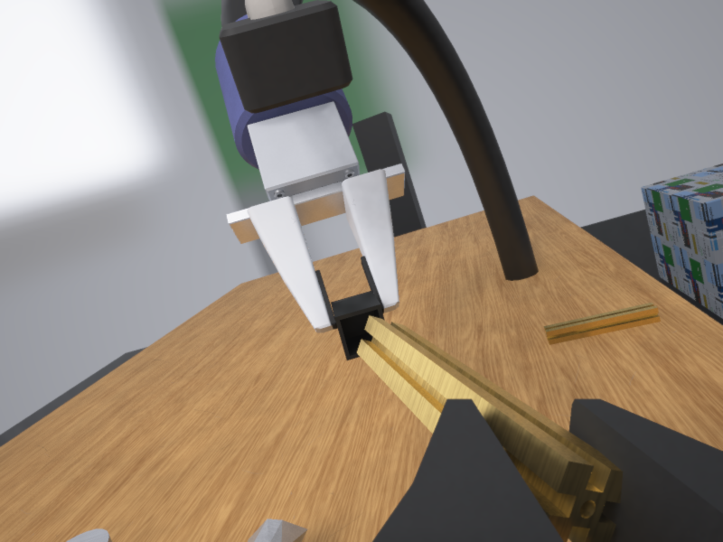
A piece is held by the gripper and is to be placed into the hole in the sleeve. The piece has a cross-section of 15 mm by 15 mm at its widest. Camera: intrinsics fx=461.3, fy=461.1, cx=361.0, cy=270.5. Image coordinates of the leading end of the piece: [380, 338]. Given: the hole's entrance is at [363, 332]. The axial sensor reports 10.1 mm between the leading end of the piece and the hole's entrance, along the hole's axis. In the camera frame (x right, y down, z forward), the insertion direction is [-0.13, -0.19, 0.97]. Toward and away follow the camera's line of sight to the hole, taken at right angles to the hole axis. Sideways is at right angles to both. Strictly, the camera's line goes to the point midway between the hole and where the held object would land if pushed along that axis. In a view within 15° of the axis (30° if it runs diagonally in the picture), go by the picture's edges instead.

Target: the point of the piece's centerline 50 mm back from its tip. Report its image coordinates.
[440, 388]
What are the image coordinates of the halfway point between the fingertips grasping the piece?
[518, 433]
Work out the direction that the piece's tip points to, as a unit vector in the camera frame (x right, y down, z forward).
[-0.30, -0.14, 0.95]
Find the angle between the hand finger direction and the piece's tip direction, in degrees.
19 degrees
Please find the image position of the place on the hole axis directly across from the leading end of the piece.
[367, 341]
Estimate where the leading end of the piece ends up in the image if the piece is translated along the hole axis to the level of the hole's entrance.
[376, 330]
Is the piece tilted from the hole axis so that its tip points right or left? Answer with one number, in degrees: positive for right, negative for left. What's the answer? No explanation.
-10
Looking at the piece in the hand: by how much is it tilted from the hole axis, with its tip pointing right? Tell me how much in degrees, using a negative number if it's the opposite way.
-10
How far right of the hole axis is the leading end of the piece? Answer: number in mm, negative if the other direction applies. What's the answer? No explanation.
5.1
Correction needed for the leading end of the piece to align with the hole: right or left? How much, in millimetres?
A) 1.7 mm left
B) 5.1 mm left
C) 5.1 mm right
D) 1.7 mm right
B
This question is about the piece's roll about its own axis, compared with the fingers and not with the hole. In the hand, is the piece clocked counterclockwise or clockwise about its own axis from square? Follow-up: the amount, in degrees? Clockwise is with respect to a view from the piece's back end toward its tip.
Clockwise, 20 degrees
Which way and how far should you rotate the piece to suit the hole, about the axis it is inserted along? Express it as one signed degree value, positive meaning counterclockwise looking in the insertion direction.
+34°
